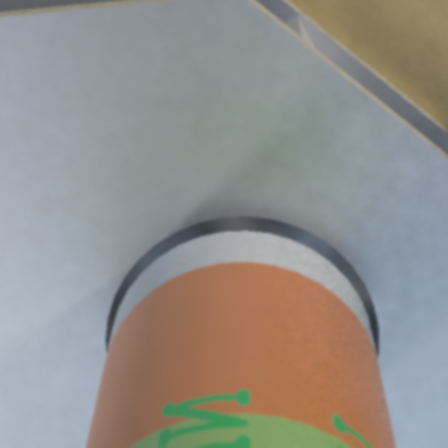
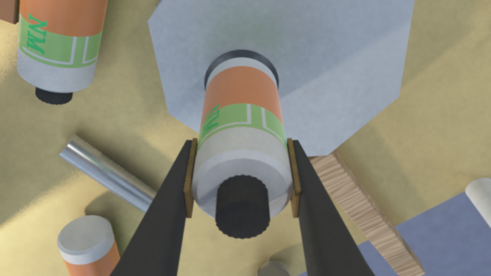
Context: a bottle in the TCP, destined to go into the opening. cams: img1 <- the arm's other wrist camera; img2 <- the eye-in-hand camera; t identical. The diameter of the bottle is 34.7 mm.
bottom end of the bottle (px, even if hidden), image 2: (241, 88)
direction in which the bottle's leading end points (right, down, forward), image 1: [0.00, -0.24, 0.97]
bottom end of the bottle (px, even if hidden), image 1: (241, 345)
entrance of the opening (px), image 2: (241, 84)
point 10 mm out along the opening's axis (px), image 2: (241, 94)
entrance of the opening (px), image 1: (242, 344)
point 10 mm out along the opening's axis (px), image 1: (242, 383)
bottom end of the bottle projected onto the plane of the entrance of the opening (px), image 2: (241, 86)

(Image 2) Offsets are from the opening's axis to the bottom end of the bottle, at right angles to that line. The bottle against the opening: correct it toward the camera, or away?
toward the camera
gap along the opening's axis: 2.0 mm
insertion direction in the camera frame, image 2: [-0.01, -0.57, 0.82]
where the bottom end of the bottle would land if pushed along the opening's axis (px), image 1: (241, 338)
